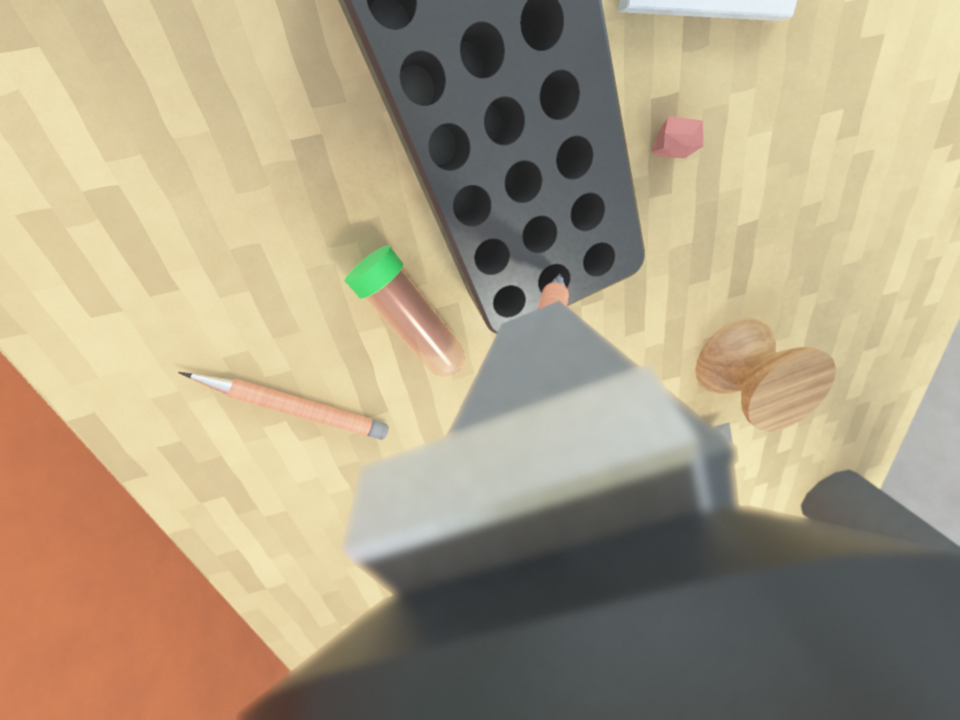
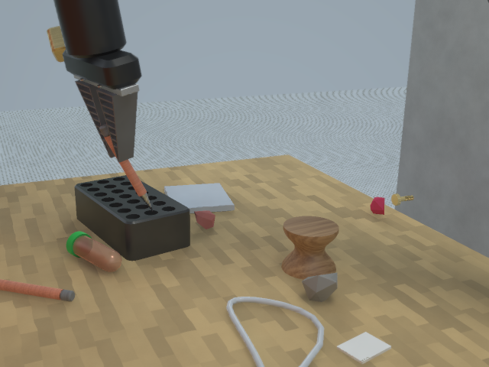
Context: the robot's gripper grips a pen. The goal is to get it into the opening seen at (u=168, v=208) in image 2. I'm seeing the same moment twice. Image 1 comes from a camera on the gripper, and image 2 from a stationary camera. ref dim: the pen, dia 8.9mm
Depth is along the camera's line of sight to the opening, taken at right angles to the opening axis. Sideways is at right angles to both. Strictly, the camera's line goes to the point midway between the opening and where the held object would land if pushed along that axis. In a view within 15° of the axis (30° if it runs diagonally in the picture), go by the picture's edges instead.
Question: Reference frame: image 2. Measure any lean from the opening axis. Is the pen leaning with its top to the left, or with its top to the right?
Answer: Top to the left
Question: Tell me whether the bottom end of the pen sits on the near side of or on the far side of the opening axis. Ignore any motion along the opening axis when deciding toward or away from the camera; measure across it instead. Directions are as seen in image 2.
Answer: near side
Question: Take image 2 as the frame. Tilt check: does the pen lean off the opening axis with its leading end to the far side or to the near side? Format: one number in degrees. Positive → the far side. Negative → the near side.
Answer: 5
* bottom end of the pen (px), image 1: (560, 275)
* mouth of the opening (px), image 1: (599, 259)
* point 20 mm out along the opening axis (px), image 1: (625, 274)
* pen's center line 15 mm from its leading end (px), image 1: (556, 288)
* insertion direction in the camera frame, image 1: [-0.21, -0.47, 0.86]
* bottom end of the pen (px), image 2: (152, 211)
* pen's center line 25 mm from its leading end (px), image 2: (140, 190)
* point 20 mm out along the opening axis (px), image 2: (168, 189)
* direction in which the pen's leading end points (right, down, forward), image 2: [0.40, 0.82, 0.41]
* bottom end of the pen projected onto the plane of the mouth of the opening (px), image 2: (152, 211)
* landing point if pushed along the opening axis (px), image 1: (559, 274)
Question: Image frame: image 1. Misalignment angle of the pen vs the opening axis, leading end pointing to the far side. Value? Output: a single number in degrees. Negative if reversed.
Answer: 21
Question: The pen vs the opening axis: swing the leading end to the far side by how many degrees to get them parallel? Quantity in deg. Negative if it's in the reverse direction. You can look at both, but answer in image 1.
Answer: -21
